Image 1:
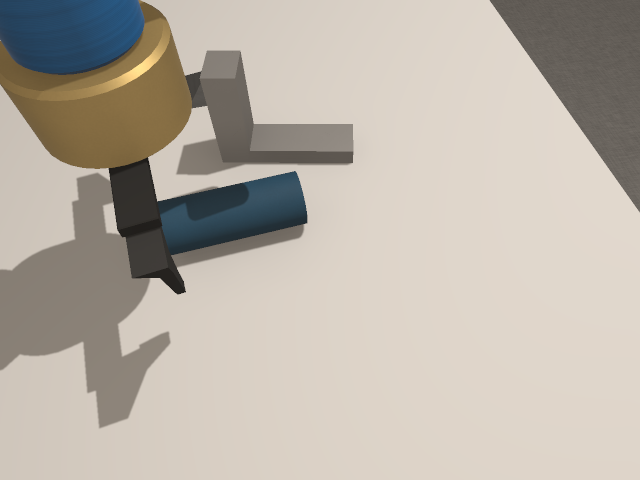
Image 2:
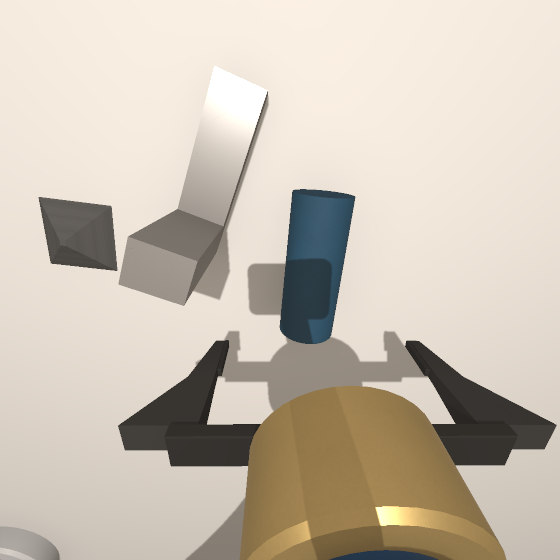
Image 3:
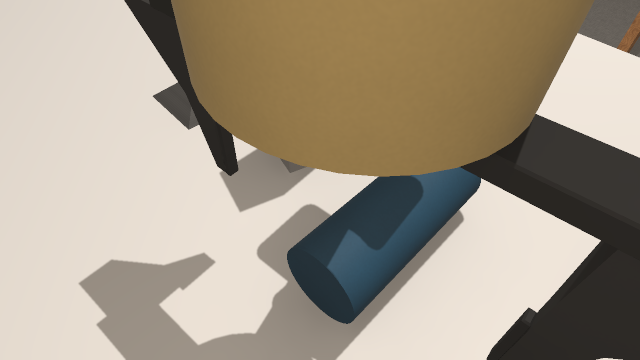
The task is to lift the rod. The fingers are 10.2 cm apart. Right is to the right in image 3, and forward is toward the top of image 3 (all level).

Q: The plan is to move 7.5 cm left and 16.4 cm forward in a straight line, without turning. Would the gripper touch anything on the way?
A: Yes.
